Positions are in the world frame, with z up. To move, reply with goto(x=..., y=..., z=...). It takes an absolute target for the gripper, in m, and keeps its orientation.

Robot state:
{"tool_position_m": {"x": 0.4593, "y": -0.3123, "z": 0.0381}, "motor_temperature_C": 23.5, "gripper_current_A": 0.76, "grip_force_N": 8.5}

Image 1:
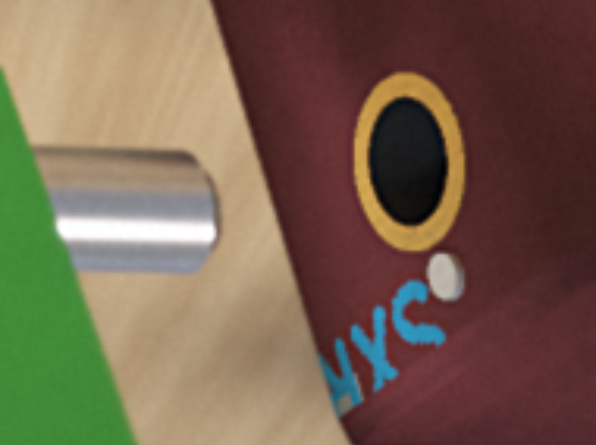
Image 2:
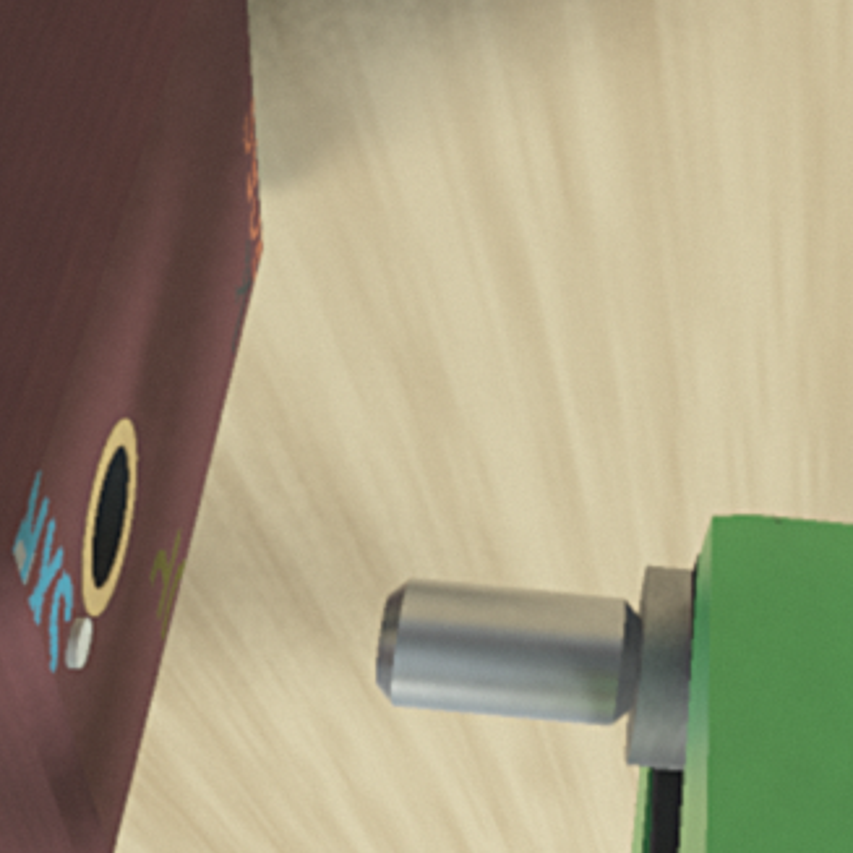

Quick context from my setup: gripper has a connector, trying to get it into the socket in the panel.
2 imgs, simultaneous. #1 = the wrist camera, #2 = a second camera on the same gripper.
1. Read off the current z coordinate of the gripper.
0.0381
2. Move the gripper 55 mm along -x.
goto(x=0.4043, y=-0.3123, z=0.0381)
